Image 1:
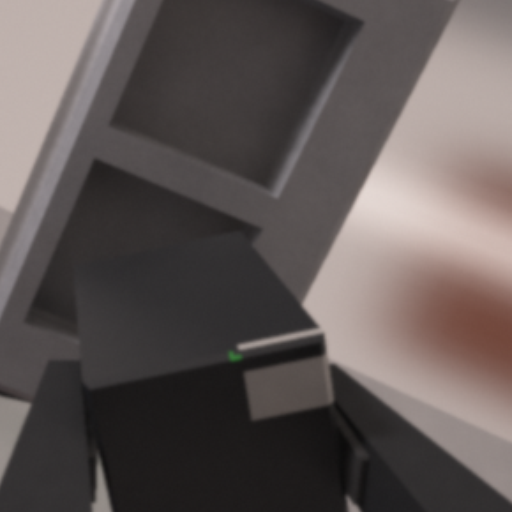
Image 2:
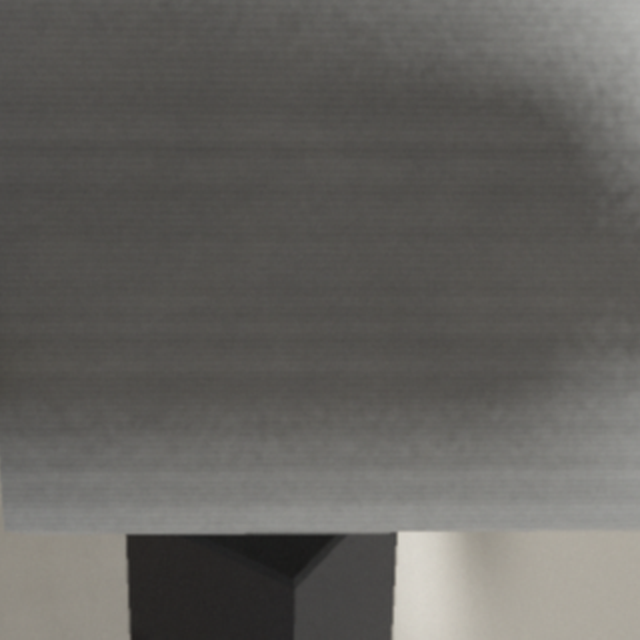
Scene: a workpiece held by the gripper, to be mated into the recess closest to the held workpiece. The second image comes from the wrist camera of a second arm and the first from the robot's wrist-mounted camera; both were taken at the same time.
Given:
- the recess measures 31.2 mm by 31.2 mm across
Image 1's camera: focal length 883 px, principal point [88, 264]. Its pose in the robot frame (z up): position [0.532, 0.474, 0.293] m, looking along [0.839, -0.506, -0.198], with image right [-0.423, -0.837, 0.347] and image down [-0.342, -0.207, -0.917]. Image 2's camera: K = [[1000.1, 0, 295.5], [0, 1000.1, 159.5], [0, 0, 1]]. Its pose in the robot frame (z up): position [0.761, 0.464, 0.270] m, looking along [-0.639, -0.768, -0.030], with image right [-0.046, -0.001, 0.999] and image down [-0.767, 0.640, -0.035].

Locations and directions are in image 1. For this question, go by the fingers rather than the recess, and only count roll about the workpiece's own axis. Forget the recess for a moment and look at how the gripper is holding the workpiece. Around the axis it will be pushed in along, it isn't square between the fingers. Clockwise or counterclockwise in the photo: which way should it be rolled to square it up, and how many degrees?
clockwise, 13 degrees

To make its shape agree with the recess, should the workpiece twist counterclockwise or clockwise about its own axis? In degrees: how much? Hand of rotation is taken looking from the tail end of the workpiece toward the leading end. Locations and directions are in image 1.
Clockwise, 35°

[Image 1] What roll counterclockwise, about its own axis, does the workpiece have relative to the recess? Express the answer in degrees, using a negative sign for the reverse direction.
+35

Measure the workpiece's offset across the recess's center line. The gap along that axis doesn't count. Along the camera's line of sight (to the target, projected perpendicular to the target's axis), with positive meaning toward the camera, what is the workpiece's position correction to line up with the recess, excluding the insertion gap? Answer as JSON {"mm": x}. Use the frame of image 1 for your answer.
{"mm": 5.6}

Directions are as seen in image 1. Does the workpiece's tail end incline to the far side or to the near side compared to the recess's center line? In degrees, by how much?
0°
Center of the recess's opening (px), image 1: [141, 276]
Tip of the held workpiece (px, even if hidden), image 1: [170, 324]
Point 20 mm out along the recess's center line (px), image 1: [154, 315]
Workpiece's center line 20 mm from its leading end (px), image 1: [189, 374]
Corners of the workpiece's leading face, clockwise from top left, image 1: [78, 267], [235, 234], [259, 379], [109, 410]
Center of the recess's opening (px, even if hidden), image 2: [289, 432]
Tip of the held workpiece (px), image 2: [266, 489]
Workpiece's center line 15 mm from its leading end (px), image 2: [265, 583]
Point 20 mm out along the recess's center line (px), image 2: [287, 567]
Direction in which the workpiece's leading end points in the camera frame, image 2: [0.01, -0.96, -0.28]
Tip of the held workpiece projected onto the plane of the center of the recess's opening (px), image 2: [267, 410]
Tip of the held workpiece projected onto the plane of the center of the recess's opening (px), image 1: [162, 301]
